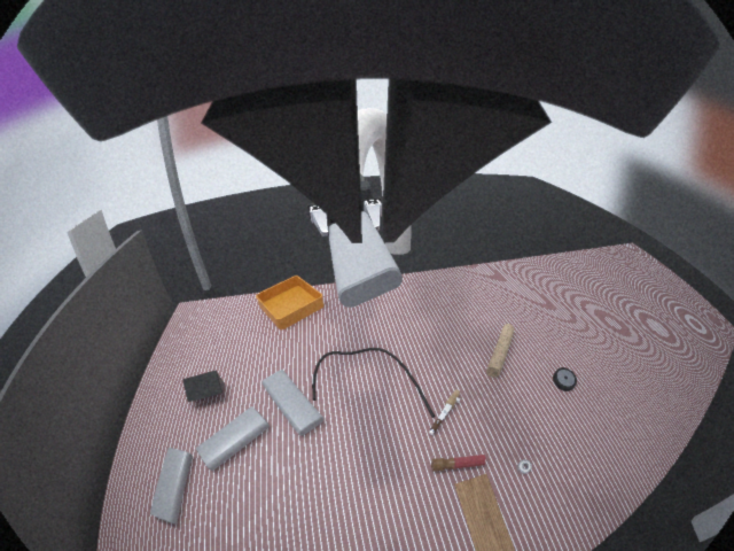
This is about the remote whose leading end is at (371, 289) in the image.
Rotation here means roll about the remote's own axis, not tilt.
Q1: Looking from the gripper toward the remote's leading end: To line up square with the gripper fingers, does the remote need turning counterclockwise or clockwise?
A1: Counterclockwise
